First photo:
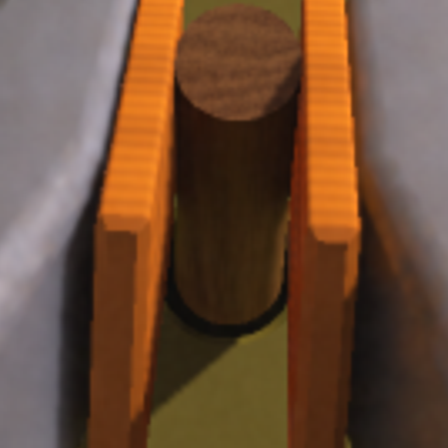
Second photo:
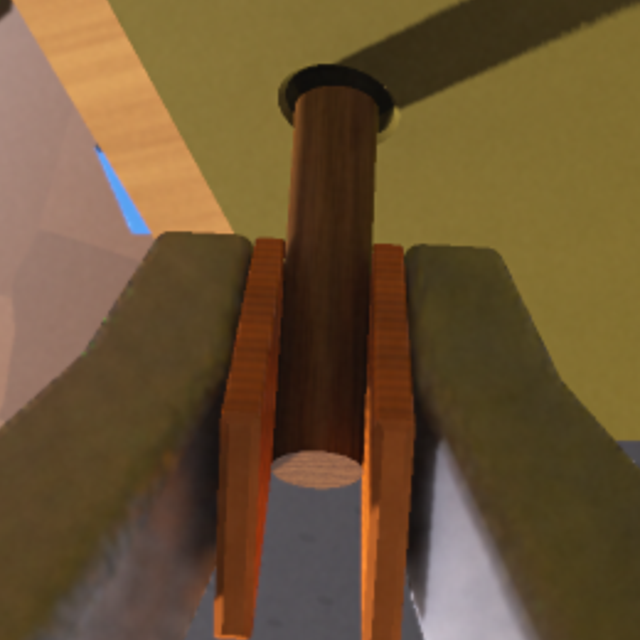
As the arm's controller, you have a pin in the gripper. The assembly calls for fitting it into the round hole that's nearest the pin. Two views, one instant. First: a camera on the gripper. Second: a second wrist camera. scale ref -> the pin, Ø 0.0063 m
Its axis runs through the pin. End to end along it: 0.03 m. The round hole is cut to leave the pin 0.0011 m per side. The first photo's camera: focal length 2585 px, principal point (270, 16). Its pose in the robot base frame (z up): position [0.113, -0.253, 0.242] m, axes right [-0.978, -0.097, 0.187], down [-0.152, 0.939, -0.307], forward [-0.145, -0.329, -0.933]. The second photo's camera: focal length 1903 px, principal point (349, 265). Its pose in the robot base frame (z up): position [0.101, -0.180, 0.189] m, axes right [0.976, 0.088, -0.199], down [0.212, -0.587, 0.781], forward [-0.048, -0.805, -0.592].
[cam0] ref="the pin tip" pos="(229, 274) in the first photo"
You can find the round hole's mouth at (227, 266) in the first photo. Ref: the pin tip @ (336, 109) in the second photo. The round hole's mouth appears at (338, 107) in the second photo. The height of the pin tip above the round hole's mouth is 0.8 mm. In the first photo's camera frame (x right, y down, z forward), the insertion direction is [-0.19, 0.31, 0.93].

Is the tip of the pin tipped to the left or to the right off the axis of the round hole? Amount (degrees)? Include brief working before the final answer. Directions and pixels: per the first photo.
Tip at (229, 274)
20 mm back along its center line: (235, 140)
If it were straight, that would be at (295, 191)
The difference has a component of 58.6 px to the left
At about 18.88 px/mm, that's 58.6 / 18.88 = 3.1 mm
Its back end leans asin(3.1 / 20) = 9° that way, so its tip points to the right
=> 9° right

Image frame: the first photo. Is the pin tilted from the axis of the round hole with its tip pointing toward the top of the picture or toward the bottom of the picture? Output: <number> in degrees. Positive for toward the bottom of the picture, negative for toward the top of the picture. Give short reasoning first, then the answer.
Tip at (229, 274)
20 mm back along its center line: (235, 140)
If it were straight, that would be at (295, 191)
The difference has a component of 51.0 px toward the top of the picture
At about 18.57 px/mm, that's 51.0 / 18.57 = 2.7 mm
Its back end leans asin(2.7 / 20) = 8° that way, so its tip points toward the bottom of the picture
=> +8

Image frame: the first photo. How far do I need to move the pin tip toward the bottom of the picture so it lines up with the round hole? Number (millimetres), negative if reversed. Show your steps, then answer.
Tip at (229, 274), round hole at (227, 266)
Gap along the axis ≈ 0.8 mm
Pushed straight in, it lands at (226, 277)
Its miss has a component of 10.8 px toward the bottom of the picture
Scale that way ≈ 16.47 px/mm
Offset = 10.8 / 16.47 = 0.7 mm
=> -0.7
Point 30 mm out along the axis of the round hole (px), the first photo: (332, 132)
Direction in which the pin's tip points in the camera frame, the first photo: [-0.03, 0.44, 0.90]
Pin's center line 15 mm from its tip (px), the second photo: (327, 282)
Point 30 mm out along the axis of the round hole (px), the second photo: (247, 434)
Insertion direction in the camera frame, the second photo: [0.20, -0.78, 0.59]
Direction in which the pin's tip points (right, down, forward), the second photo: [0.04, -0.87, 0.49]
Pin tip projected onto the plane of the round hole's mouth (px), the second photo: (338, 101)
